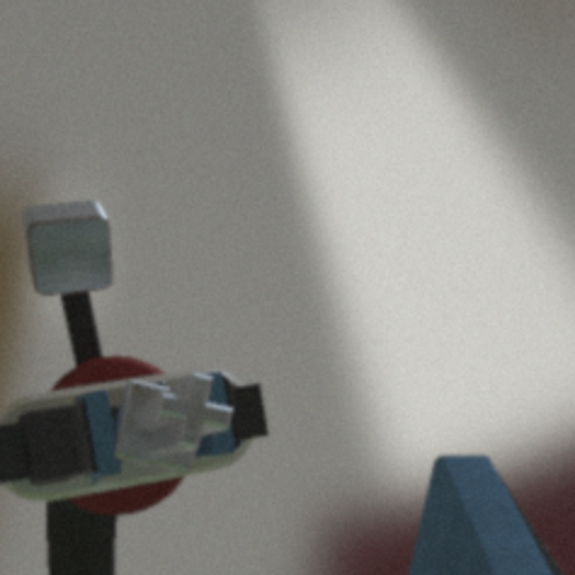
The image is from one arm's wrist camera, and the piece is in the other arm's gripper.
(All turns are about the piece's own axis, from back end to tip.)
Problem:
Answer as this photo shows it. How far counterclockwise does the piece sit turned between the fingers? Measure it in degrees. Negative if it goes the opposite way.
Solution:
-22

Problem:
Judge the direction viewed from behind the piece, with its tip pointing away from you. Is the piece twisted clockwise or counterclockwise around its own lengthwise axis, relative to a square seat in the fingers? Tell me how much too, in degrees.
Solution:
22° counterclockwise

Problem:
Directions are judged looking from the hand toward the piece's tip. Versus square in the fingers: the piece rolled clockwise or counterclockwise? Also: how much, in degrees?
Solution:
22° counterclockwise

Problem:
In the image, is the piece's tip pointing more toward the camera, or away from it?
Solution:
toward
